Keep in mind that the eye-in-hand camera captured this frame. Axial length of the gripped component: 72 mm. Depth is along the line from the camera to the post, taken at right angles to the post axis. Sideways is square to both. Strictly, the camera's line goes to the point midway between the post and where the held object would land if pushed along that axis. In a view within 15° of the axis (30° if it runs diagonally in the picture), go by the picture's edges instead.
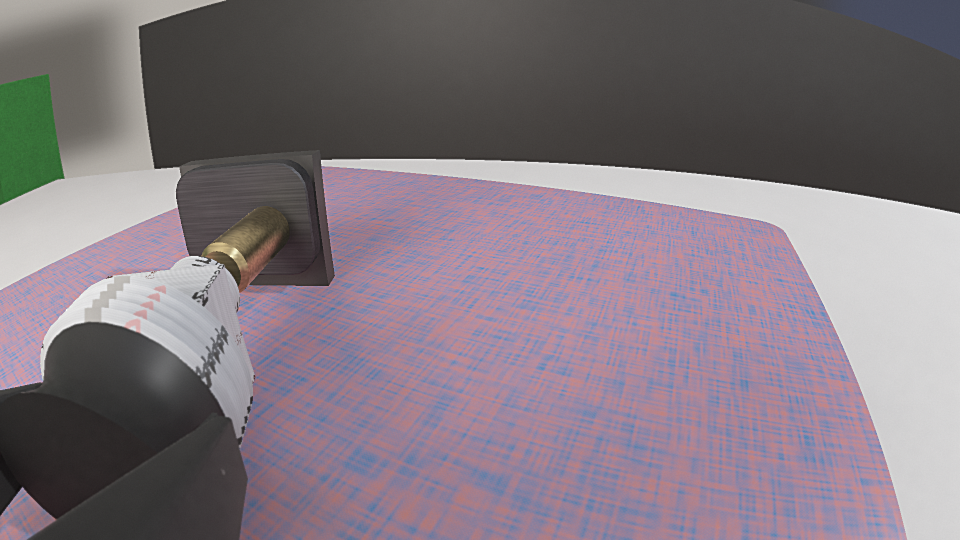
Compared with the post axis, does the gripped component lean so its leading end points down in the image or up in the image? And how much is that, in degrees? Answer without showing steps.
up, 7°
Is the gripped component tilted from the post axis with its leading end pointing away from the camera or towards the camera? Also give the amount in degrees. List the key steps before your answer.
Leading end at [202, 293]
50 mm back along its center line: [134, 409]
If it were straight, that would be at [100, 404]
The difference has a component of 17.2 px towards the camera
At about 2.21 px/mm, that's 17.2 / 2.21 = 7.8 mm
Its rear end leans asin(7.8 / 50) = 9° that way, so its leading end points away from the camera
So: away, 9°
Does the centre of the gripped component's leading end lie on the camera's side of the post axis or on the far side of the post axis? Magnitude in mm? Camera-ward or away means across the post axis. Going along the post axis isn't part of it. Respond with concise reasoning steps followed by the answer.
Leading end at [202, 293], post at [221, 272]
Gap along the axis ≈ 10.1 mm
Pushed straight on, it lands at [218, 277]
Its miss has a component of 5.6 px away from the camera
Scale that way ≈ 2.46 px/mm
Offset = 5.6 / 2.46 = 2.3 mm
So: far side, 2.3 mm
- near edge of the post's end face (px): [234, 260]
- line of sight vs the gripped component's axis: 35°
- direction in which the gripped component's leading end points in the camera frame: [-0.20, -0.43, 0.88]
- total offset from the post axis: 2.4 mm
